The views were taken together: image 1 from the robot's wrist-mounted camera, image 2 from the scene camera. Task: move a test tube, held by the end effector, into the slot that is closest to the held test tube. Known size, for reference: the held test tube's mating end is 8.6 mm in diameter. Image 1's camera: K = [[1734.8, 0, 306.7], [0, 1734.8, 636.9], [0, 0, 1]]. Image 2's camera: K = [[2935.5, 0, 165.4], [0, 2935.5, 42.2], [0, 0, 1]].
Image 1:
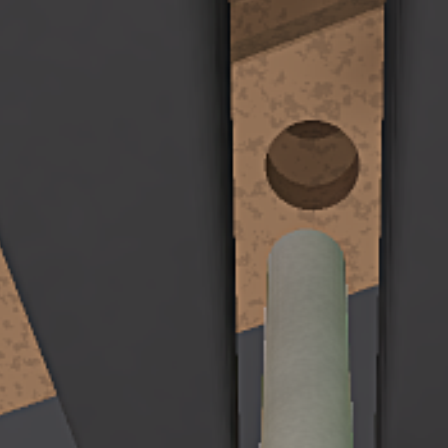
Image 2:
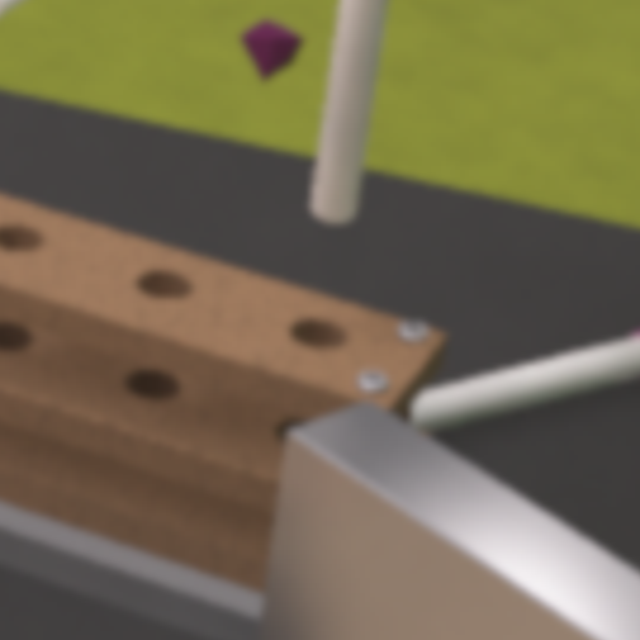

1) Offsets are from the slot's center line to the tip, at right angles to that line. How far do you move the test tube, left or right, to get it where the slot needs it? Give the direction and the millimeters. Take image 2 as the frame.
0.7 mm right
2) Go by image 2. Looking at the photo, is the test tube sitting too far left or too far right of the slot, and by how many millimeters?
Too far left, 0.7 mm
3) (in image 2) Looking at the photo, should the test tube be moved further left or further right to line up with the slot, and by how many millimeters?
Further right, 0.7 mm
